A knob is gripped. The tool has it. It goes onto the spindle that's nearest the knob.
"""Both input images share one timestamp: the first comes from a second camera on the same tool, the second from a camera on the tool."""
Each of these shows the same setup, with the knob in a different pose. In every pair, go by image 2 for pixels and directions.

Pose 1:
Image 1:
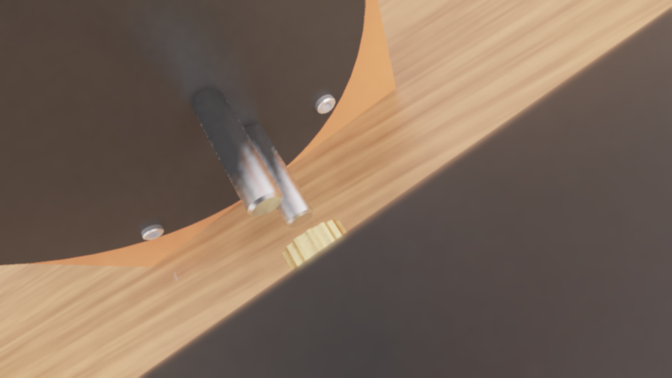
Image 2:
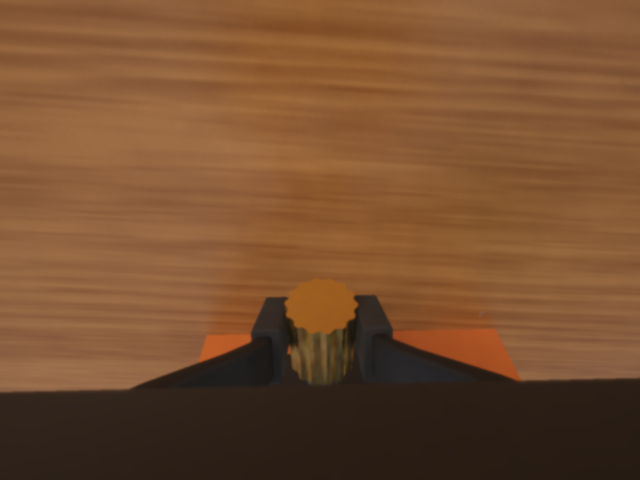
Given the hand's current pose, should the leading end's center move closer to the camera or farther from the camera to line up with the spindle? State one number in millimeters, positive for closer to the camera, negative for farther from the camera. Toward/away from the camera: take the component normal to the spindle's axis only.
0
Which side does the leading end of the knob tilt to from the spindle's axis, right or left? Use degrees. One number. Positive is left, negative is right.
0
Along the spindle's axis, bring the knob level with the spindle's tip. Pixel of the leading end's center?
(322, 368)

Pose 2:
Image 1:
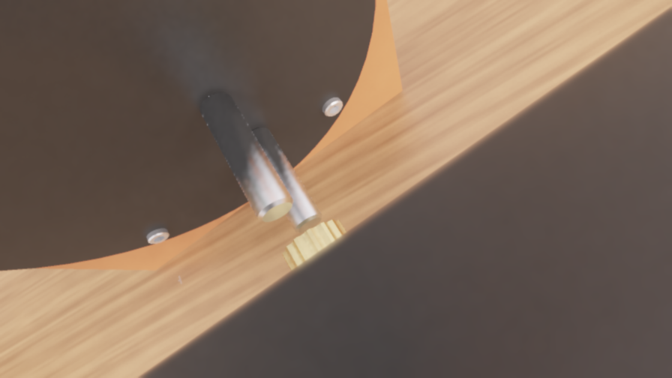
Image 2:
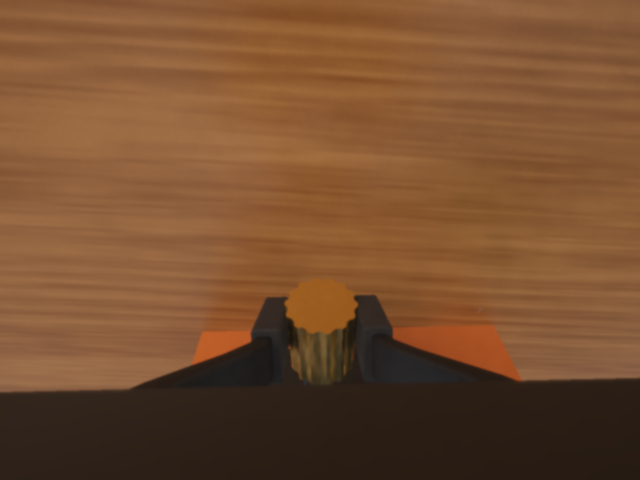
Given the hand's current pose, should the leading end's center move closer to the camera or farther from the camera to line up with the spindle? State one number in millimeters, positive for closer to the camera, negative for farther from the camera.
0
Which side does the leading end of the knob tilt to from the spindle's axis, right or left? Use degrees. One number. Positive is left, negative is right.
0
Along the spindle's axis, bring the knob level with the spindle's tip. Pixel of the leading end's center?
(322, 363)

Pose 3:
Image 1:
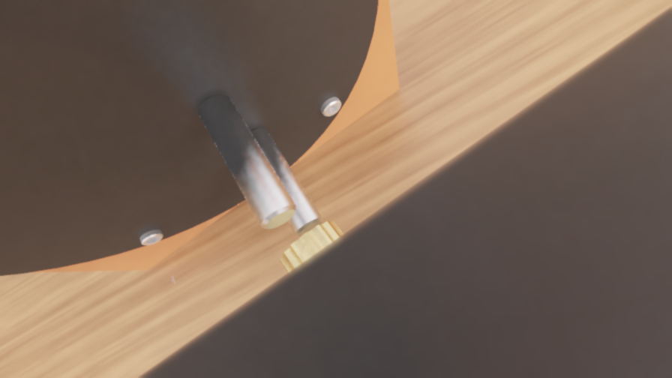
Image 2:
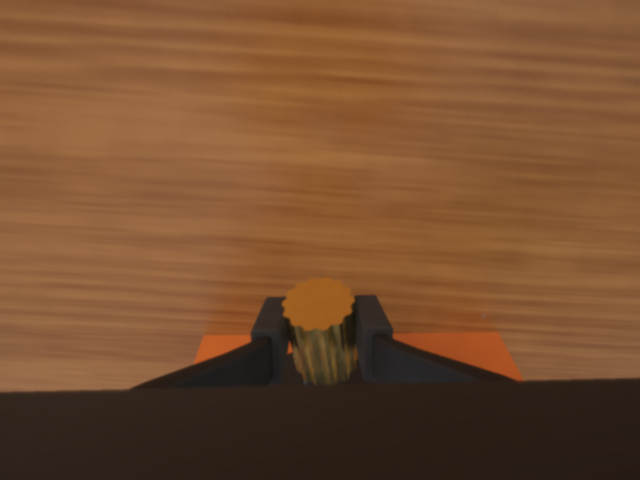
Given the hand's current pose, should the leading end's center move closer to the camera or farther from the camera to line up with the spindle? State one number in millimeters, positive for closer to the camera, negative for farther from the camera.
0
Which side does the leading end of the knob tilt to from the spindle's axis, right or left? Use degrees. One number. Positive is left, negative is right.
-5
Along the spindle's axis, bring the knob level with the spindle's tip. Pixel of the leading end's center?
(326, 363)
